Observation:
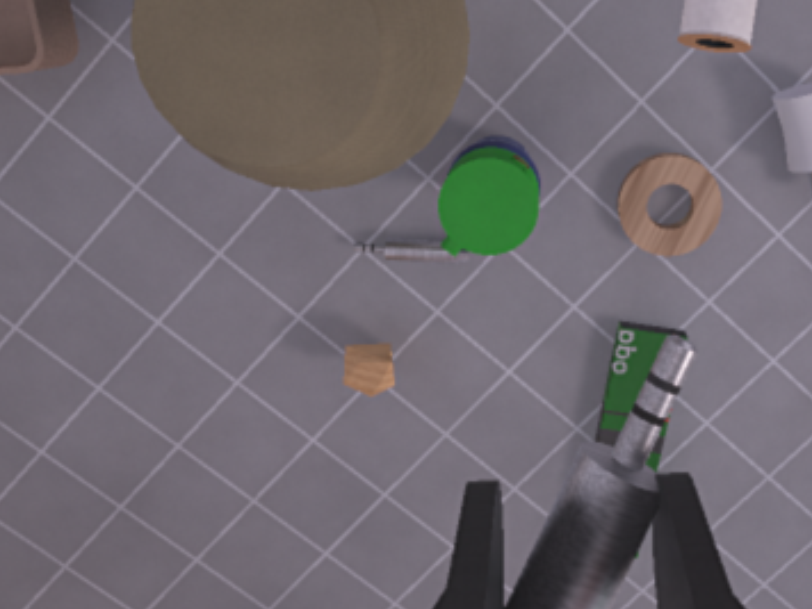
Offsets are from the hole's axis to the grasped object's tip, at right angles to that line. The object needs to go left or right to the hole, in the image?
Left
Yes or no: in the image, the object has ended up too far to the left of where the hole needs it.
No
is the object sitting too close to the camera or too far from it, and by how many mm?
too close to the camera, 2.5 mm
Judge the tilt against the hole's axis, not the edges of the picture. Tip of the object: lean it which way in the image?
Left
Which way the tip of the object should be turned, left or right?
It should be turned to the left.
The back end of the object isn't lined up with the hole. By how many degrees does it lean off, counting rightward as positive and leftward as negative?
-16.6°
